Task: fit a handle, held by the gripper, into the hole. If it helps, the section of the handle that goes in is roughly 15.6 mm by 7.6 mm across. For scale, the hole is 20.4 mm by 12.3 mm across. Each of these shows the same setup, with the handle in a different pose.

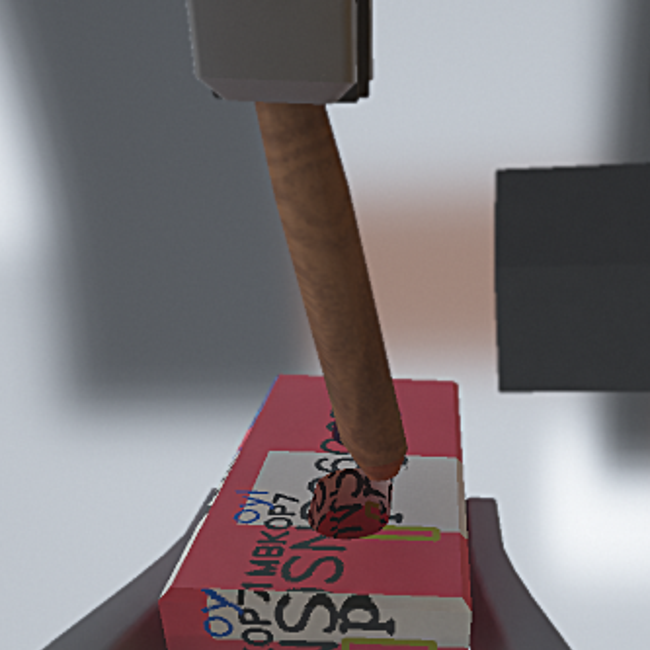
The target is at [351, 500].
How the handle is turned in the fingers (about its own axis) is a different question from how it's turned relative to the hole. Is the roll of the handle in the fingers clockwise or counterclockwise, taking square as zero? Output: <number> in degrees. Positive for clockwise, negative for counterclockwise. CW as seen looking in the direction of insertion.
-22

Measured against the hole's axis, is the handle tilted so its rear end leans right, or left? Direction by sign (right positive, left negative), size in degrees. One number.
-12

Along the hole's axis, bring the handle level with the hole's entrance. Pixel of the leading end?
[379, 509]

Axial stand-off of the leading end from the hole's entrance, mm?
7.5 mm

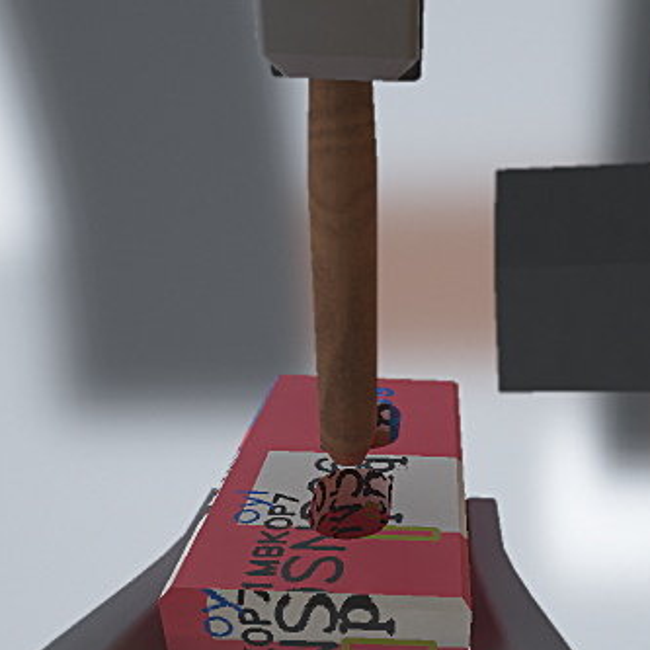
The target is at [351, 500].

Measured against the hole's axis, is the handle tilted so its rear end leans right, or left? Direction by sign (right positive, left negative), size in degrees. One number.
0

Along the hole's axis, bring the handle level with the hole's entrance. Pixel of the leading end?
[351, 500]

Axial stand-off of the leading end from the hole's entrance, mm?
8.8 mm

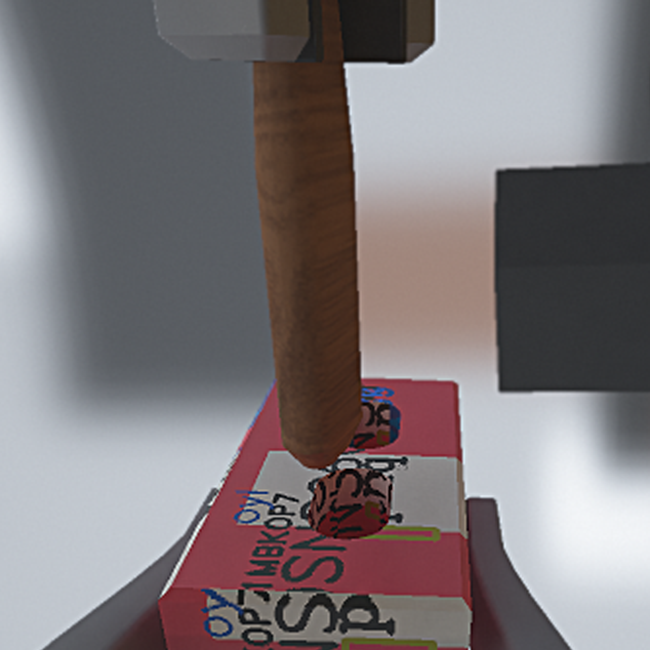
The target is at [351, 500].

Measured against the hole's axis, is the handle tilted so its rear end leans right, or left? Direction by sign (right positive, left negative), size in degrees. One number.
-1

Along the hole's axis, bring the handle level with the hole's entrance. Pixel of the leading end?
[328, 512]

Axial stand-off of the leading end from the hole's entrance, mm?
10.2 mm

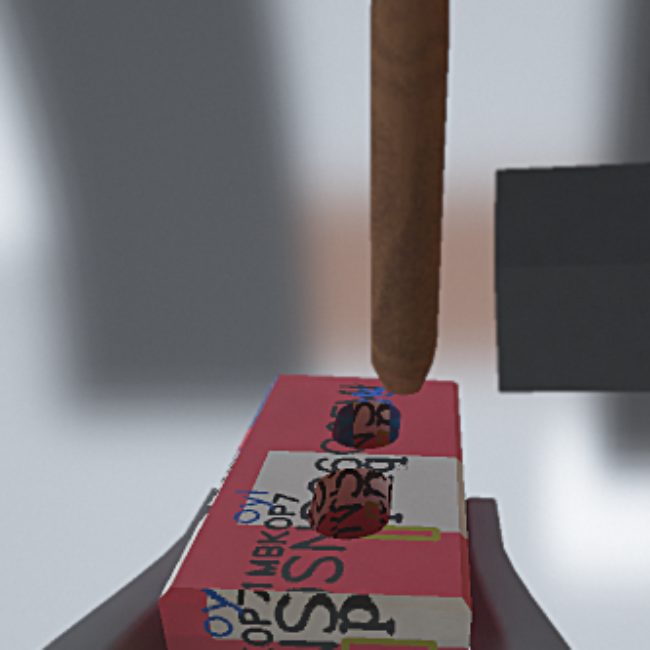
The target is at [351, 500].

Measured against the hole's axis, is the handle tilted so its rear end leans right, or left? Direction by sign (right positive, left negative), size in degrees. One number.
0

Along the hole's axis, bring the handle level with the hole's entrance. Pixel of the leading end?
[402, 530]

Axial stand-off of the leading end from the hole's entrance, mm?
23.4 mm

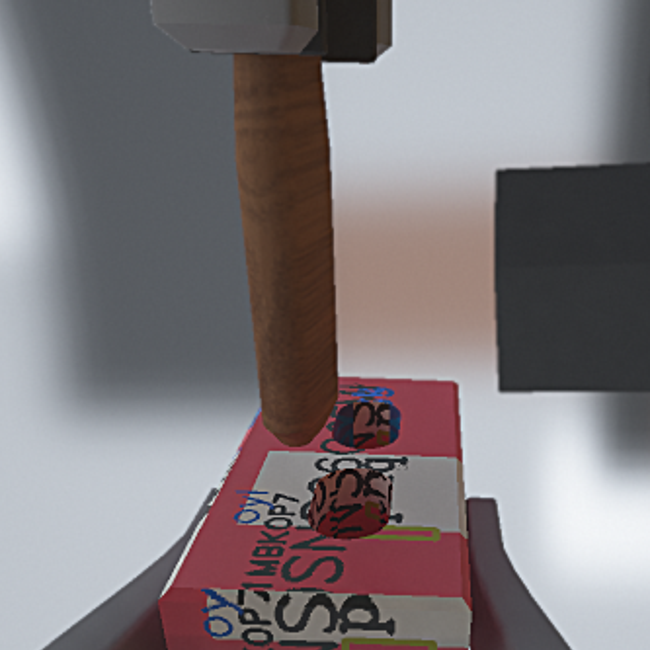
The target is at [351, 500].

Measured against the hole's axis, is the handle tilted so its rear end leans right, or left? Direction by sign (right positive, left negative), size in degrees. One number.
0

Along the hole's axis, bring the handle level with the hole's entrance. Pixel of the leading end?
[307, 491]

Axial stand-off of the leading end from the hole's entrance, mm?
10.6 mm

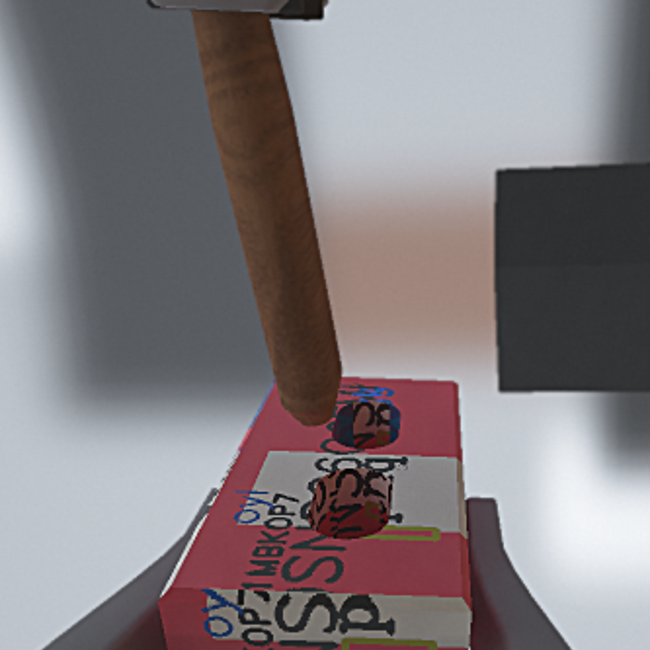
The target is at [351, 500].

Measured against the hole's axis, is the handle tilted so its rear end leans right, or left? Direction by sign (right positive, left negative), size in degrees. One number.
-9

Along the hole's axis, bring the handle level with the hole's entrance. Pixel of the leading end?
[322, 496]

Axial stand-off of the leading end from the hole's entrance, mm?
14.8 mm

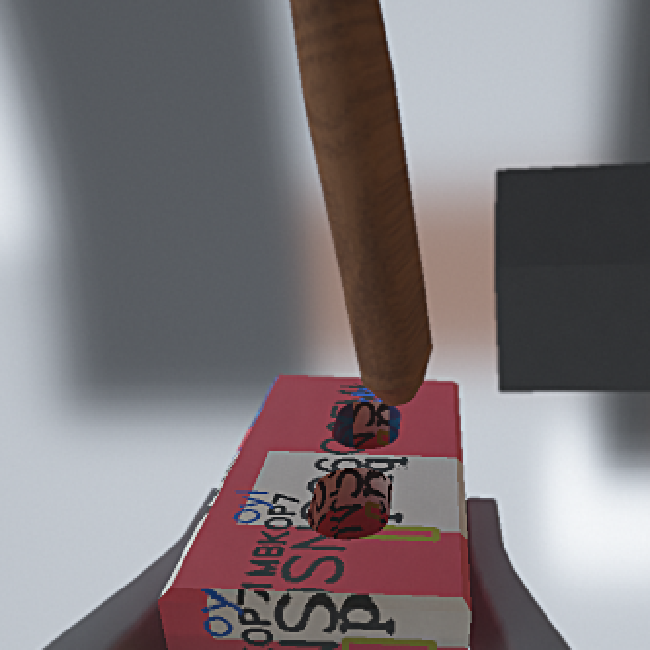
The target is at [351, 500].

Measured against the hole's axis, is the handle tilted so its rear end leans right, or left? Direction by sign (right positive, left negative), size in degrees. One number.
-10

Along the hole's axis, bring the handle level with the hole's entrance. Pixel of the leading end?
[401, 501]

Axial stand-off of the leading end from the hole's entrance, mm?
18.9 mm

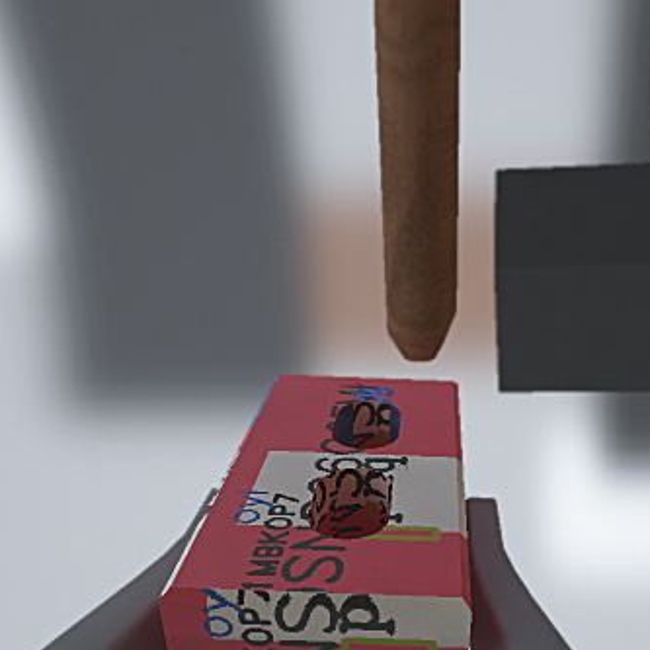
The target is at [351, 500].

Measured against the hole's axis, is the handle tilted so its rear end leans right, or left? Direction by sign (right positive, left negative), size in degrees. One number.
-3

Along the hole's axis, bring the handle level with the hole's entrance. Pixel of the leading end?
[418, 504]

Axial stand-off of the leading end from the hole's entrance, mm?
25.2 mm
